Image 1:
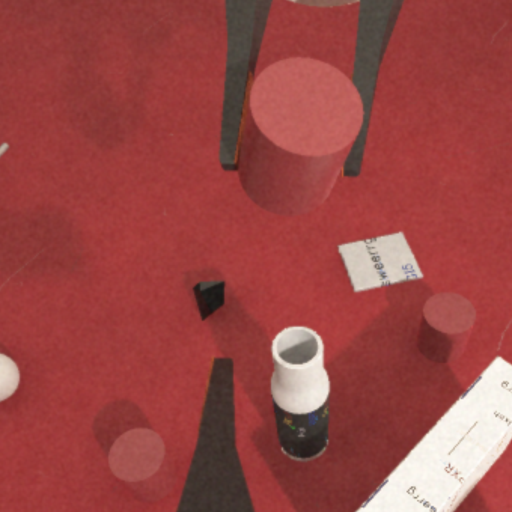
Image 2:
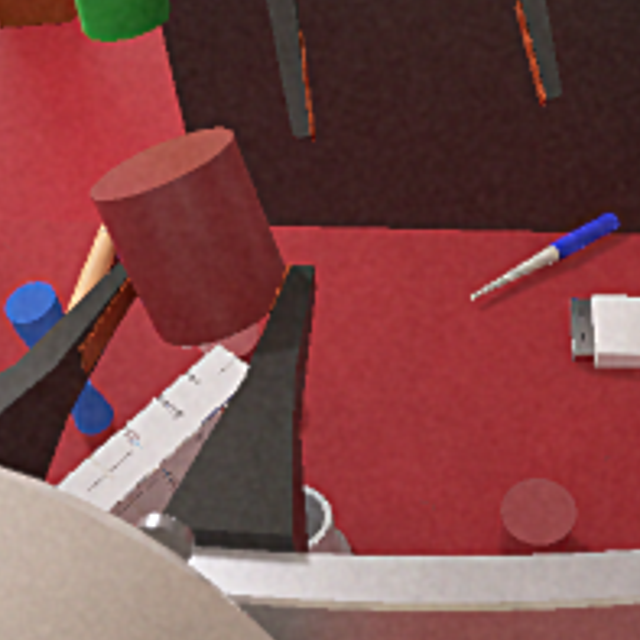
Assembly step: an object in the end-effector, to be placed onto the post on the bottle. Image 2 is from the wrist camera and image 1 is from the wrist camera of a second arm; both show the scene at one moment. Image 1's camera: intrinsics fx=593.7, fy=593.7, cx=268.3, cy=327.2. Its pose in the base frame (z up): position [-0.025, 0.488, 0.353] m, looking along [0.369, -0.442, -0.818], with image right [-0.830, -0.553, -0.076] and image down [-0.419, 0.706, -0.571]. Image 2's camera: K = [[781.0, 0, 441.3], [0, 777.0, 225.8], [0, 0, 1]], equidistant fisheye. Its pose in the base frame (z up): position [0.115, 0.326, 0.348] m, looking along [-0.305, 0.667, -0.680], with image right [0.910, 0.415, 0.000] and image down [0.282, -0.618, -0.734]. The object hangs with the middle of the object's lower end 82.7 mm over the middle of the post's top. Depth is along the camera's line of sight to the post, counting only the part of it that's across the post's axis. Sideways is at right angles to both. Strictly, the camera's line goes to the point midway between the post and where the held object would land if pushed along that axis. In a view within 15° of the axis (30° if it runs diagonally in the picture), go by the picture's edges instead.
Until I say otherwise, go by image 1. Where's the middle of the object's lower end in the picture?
(285, 172)
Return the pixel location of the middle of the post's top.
(297, 346)
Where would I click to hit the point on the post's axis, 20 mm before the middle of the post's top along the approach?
(295, 315)
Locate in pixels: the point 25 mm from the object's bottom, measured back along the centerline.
(305, 112)
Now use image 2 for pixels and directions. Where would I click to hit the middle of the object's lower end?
(223, 303)
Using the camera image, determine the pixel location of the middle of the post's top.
(294, 517)
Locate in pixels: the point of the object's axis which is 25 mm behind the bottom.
(165, 174)
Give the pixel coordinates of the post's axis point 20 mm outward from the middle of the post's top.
(281, 480)
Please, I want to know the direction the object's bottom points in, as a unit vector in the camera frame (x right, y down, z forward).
[0.26, 0.86, 0.43]
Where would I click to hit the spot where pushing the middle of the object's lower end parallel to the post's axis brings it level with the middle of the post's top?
(294, 517)
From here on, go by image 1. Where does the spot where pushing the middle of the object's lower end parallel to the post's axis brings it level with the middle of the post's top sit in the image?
(297, 346)
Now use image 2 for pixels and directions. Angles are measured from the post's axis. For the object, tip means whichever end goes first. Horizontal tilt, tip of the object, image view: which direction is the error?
Right
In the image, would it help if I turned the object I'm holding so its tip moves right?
No
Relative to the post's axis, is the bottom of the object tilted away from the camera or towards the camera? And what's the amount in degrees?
Towards, 21°
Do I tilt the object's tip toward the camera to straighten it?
No.
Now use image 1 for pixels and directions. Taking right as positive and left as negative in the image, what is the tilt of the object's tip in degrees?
-12°
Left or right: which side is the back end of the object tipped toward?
Right
